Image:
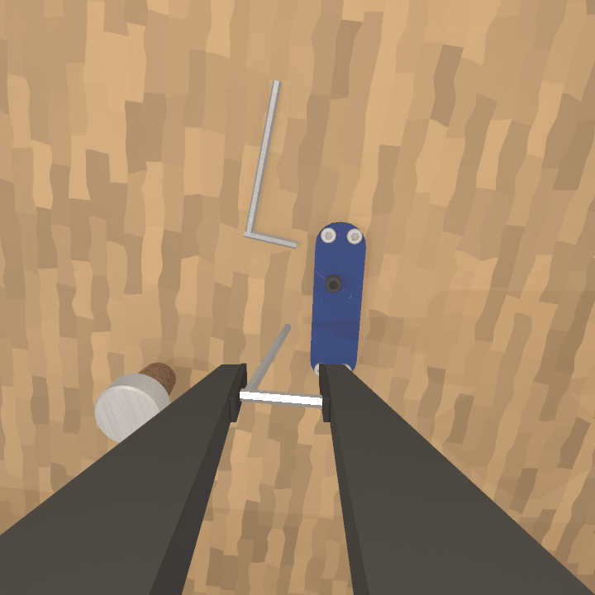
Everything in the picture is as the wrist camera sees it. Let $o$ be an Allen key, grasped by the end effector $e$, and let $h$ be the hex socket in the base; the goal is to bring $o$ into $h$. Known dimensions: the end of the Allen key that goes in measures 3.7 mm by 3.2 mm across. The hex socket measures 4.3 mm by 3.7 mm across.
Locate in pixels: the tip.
(287, 327)

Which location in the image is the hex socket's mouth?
(333, 285)

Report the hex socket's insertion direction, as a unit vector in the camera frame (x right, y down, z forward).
[0.05, -0.27, 0.96]

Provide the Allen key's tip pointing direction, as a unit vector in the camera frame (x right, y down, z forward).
[0.16, -0.24, 0.96]

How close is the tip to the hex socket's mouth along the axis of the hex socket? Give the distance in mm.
Can't tell exactly when looking along the axis: roughly 0 to 12 mm. A side view would help.

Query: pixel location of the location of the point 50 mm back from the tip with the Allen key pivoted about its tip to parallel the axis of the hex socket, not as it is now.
(276, 380)

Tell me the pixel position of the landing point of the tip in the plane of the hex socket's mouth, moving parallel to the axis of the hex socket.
(288, 325)

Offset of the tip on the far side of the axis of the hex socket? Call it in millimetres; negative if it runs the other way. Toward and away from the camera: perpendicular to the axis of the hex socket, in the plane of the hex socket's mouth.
19.6

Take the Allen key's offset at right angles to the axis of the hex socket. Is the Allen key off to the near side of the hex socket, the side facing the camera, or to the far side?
far

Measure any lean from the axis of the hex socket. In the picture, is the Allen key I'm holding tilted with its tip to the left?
No

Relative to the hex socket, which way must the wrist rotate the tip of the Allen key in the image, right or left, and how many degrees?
Left, 7 degrees

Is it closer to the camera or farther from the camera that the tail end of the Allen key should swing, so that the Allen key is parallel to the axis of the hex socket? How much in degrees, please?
Farther, 1°

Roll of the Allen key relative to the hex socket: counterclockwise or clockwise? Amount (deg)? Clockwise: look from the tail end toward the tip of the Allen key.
Hard to tell from this view: somewhere between 10° clockwise and 19° counterclockwise. I'd look again from closer, or from another side.
